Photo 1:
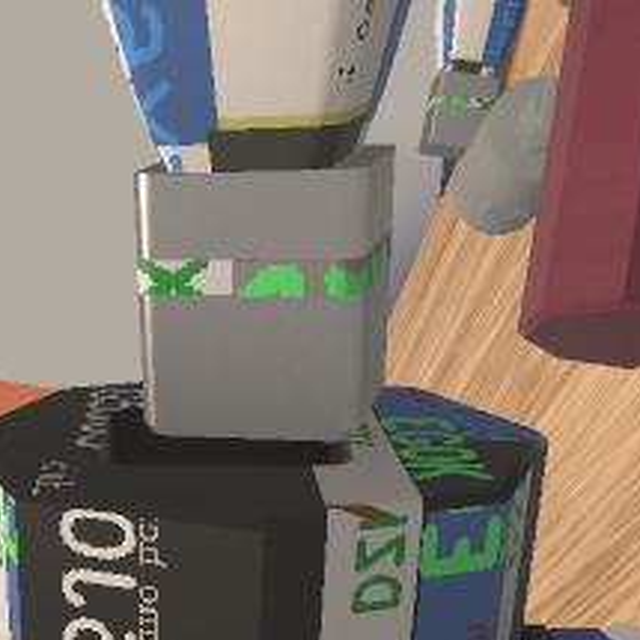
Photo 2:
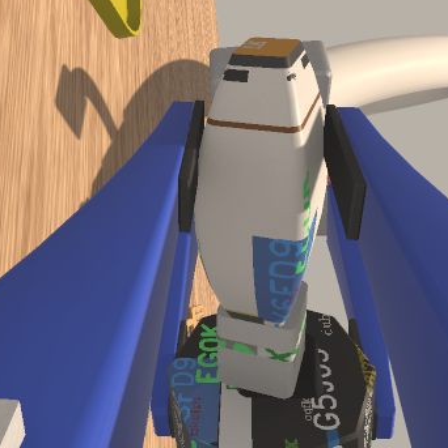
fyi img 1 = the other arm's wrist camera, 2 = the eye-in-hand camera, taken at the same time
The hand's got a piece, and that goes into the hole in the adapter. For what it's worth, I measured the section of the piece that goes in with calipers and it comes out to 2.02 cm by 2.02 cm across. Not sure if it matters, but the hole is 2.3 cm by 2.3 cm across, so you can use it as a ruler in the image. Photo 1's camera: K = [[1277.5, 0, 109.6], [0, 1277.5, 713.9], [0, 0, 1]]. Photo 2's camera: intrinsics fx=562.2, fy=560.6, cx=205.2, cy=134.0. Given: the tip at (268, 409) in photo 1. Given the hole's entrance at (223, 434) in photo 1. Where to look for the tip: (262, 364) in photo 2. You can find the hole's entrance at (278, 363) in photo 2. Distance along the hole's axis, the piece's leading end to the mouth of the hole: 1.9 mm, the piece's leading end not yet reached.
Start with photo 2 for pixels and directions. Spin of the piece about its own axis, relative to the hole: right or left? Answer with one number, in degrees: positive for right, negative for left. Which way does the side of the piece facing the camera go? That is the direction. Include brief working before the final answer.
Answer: Across its tip, its midline runs from (228, 356) to (297, 373)
Matched to the hole, that would run from (227, 363) to (297, 365)
So it's rolled about 15° left
Answer: -15
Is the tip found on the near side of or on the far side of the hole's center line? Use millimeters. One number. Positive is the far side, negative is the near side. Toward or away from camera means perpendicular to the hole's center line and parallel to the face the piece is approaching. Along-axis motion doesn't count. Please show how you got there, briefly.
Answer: Photo 2: tip at (262, 364), hole at (278, 363)
Photo 1: tip at (268, 409), hole at (223, 434)
Let g be the gap along the axis, d the offset away from photo 2's camera, and s the offset to the right in photo 2
s ≈ -4.3 mm
In photo 2 it looks -0.5 mm out along the axis: 0.69 g + 0.73 d + 0.01 s = -0.5
In photo 1 it looks 2.4 mm out along the axis: 0.97 g - 0.24 d = 2.4
Solving: g = 1.9 mm, d = -2.4 mm
Answer: -2.4
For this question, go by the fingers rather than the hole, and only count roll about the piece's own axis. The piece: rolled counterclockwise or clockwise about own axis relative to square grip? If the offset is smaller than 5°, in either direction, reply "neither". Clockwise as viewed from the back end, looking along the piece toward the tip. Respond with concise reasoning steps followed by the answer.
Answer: Across its tip, its midline runs from (228, 356) to (297, 373)
Square in the fingers, that would run from (227, 363) to (297, 365)
So it's rolled about 16° clockwise
Answer: clockwise
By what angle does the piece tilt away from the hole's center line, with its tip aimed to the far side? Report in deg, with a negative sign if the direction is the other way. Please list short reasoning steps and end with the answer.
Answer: If it were straight, the piece would be seen about 43° from end-on
It's seen about 46° from end-on
Its back end leans 46 - 43 = 3° to the far side, so its tip points to the near side
Answer: -3
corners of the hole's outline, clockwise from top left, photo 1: (111, 407), (331, 407), (358, 466), (97, 466)
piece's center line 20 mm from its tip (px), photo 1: (268, 189)
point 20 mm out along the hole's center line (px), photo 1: (229, 213)
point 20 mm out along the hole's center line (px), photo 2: (276, 307)
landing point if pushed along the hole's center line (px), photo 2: (262, 369)
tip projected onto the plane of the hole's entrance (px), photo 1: (267, 429)
